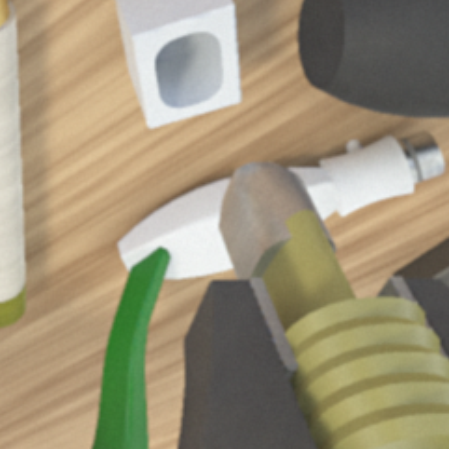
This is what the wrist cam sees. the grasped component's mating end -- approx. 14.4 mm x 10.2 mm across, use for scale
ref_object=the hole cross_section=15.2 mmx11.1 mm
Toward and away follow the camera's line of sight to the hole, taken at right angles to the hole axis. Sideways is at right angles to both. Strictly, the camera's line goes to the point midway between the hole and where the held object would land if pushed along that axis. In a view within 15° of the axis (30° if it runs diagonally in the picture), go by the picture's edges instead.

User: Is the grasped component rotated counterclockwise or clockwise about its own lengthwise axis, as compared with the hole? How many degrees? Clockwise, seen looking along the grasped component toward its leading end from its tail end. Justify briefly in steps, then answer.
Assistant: Across its leading end, its midline runs from (227, 187) to (274, 187)
Matched to the hole, that would run from (226, 193) to (275, 180)
So it's rolled about 22° clockwise
Final answer: clockwise, 22°

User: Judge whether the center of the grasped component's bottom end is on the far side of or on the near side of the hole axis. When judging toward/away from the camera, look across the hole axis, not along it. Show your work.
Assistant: Leading end at (250, 187), hole at (189, 71)
Gap along the axis ≈ 26.3 mm
Pushed straight in, it lands at (204, 85)
Its miss has a component of 19.1 px to the far side
Scale that way ≈ 4.44 px/mm
Offset = 19.1 / 4.44 = 4.3 mm
Final answer: far side

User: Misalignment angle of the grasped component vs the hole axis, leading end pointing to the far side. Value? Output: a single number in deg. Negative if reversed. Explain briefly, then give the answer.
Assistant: Leading end at (250, 187)
30 mm back along its center line: (320, 345)
If it were straight, that would be at (321, 343)
The difference has a component of 1.9 px to the far side
At about 4.19 px/mm, that's 1.9 / 4.19 = 0.5 mm
Its tail end leans asin(0.5 / 30) = 1° that way, so its leading end points to the near side
Final answer: -1
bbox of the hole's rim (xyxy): [154, 31, 223, 108]
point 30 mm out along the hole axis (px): (240, 189)
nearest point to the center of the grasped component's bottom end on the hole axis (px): (233, 173)
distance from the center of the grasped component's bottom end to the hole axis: 4.5 mm
